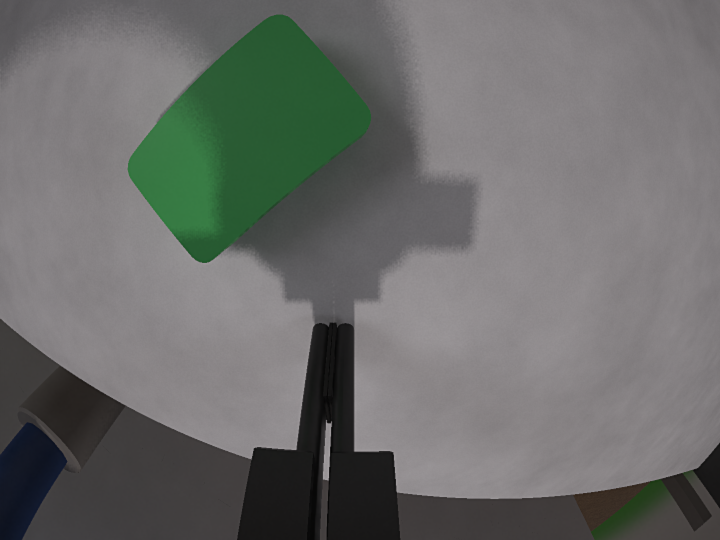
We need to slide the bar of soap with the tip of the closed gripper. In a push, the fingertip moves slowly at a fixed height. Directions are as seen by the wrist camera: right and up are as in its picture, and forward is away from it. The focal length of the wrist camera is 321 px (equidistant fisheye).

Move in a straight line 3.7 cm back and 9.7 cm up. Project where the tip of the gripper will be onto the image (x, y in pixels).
(328, 82)

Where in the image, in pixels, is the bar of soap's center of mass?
(243, 140)

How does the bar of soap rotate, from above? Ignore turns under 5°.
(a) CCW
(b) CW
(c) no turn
a

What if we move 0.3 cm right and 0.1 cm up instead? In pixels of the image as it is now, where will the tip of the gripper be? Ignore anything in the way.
(341, 336)

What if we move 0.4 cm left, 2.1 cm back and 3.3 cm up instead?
(319, 260)

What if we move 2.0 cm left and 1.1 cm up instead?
(289, 313)

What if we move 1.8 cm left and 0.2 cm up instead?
(293, 332)

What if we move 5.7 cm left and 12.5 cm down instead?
(244, 531)
